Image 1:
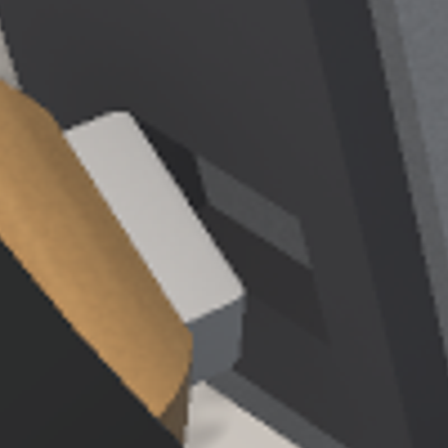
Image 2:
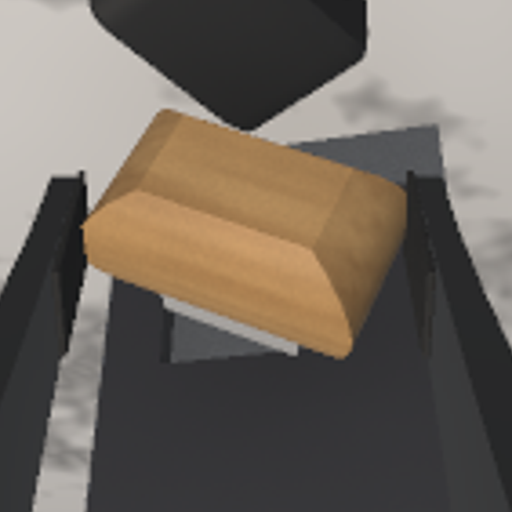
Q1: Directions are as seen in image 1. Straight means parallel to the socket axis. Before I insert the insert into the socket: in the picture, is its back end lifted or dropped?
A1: Lifted
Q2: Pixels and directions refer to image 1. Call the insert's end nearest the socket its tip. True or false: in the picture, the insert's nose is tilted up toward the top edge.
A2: False
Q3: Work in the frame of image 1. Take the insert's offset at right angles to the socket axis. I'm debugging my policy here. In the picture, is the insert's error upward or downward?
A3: Upward
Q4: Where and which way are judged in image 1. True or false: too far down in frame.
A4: False
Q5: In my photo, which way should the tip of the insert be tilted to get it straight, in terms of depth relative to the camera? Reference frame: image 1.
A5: Away from the camera
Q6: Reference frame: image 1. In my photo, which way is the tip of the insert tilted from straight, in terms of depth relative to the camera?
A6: Toward the camera
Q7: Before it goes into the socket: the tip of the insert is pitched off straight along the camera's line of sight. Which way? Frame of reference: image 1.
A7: Toward the lens
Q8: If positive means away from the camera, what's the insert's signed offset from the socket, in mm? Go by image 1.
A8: +1.3 mm
